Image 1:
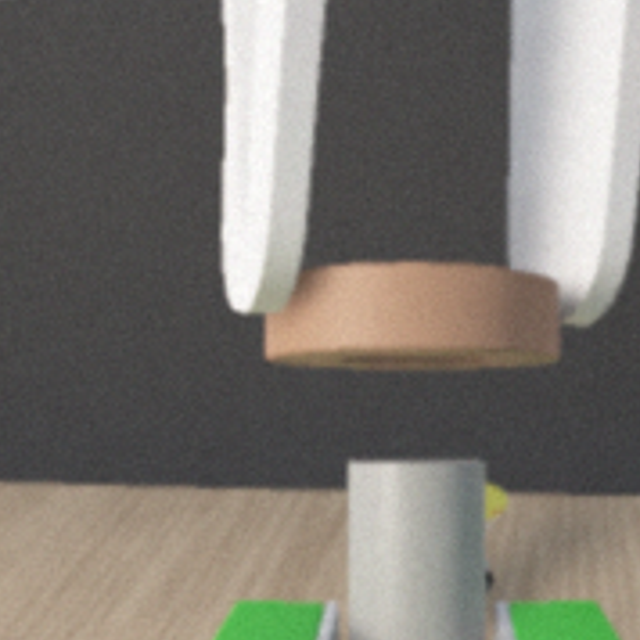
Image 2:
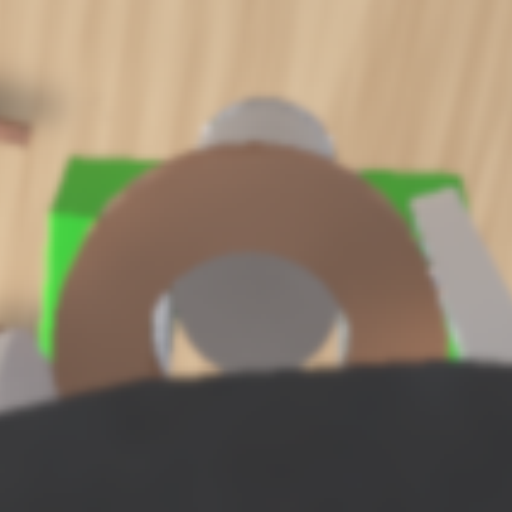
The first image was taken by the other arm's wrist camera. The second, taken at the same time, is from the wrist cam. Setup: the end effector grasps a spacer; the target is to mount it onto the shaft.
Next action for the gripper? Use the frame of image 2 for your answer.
It's lined up and straight, so push it straight on.
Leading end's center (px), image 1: (413, 360)
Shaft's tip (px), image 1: (417, 461)
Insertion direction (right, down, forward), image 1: [0.00, 1.00, 0.01]
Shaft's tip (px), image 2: (257, 297)
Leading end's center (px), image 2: (250, 327)
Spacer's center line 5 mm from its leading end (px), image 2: (249, 343)
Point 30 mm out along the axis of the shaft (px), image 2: (251, 394)
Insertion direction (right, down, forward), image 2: [0.04, -0.11, 0.99]
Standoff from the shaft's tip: 10.3 mm
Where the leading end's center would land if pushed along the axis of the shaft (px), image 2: (252, 298)
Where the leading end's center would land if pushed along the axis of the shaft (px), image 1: (413, 462)
